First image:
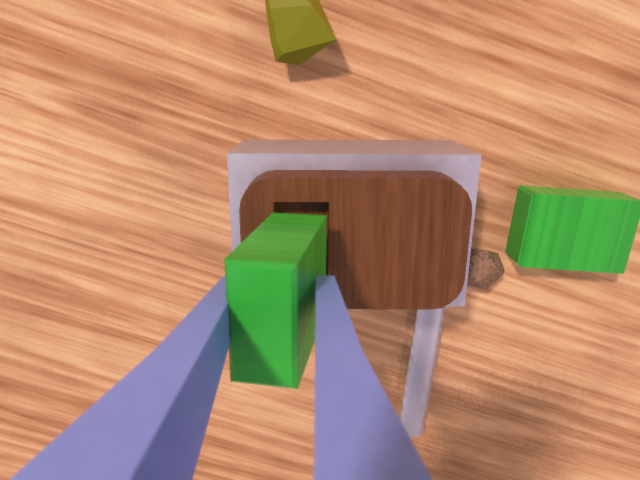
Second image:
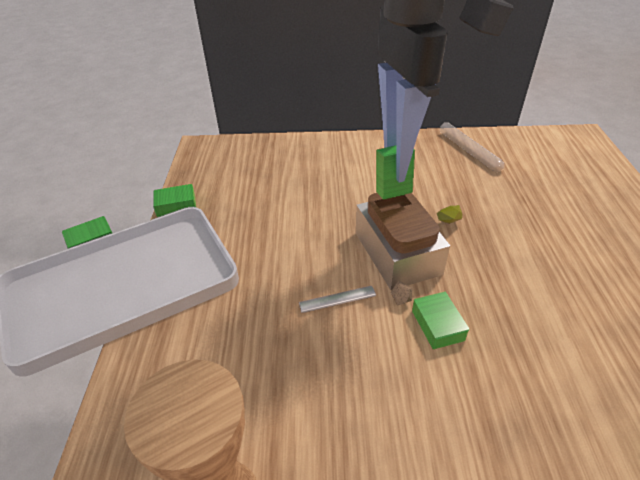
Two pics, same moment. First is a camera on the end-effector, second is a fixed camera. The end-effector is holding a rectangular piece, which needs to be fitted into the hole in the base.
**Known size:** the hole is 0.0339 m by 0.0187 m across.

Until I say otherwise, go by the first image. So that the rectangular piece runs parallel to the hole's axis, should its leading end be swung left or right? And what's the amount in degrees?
10° left
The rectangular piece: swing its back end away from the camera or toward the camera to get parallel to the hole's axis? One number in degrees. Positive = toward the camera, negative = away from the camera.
0
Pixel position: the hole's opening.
(301, 249)
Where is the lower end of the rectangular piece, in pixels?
(300, 261)
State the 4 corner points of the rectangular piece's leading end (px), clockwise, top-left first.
(277, 215), (323, 217), (322, 305), (279, 302)
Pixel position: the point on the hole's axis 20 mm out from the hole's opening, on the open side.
(299, 271)
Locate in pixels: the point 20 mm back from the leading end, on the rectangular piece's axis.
(286, 284)
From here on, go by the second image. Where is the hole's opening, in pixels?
(393, 202)
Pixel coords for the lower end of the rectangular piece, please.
(394, 193)
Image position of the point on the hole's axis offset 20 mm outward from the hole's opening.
(394, 186)
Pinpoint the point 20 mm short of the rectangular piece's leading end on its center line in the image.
(394, 174)
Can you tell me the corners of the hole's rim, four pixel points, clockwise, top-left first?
(373, 200), (403, 193), (412, 204), (381, 211)
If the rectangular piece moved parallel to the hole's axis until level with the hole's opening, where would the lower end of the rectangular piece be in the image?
(393, 202)
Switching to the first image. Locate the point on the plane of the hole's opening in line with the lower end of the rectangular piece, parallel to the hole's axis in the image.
(301, 249)
